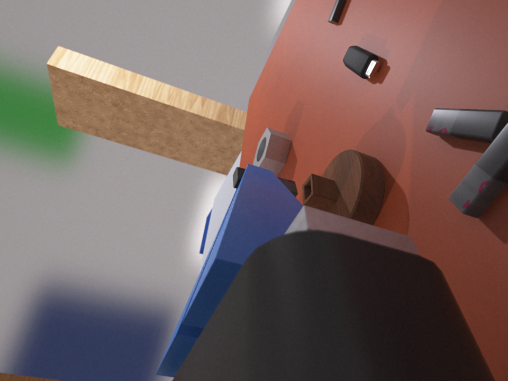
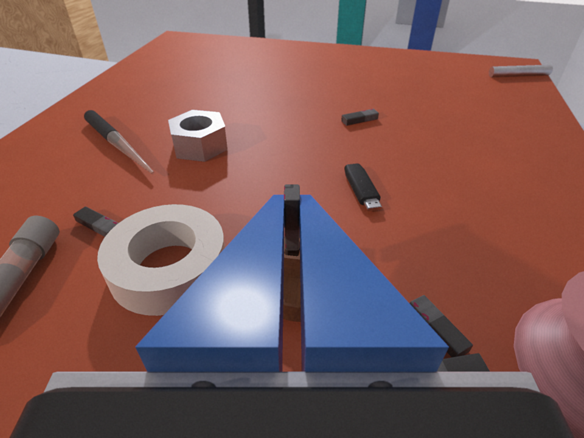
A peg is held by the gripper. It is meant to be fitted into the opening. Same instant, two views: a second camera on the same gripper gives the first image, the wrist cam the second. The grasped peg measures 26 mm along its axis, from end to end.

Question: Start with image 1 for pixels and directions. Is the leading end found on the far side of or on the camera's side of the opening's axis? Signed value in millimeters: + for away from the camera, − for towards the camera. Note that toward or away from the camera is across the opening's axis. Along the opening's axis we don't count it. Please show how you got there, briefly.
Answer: Image 1: leading end at (293, 191), opening at (307, 189)
Image 2: leading end at (292, 242), opening at (293, 247)
Let g be the gap along the axis, d the offset away from image 1's camera, and s the offset downward in image 1
s ≈ 2.5 mm
In image 1 it looks 5.0 mm out along the axis: 0.92 g + 0.38 d = 5.0
In image 2 it looks -0.4 mm across the axis (right is positive): -0.61 d - 0.8 s = -0.4
Solving: g = 6.5 mm, d = -2.6 mm
Answer: -2.6
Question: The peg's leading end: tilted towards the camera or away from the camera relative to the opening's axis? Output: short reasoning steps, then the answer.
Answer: Leading end at (293, 191)
20 mm back along its center line: (248, 180)
If it were straight, that would be at (248, 177)
The difference has a component of 0.7 px towards the camera
At about 0.55 px/mm, that's 0.7 / 0.55 = 1.3 mm
Its tail end leans asin(1.3 / 20) = 4° that way, so its leading end points away from the camera
Answer: away
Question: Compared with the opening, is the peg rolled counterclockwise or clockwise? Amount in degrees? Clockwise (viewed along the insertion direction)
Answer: counterclockwise, 9°
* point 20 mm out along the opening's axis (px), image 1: (263, 176)
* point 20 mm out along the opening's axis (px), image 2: (293, 209)
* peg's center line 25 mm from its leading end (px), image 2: (291, 193)
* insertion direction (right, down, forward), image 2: [0.00, 0.75, 0.66]
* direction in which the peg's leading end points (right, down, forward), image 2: [0.00, 0.69, 0.72]
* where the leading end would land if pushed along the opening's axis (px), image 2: (292, 254)
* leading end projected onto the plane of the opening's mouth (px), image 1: (308, 195)
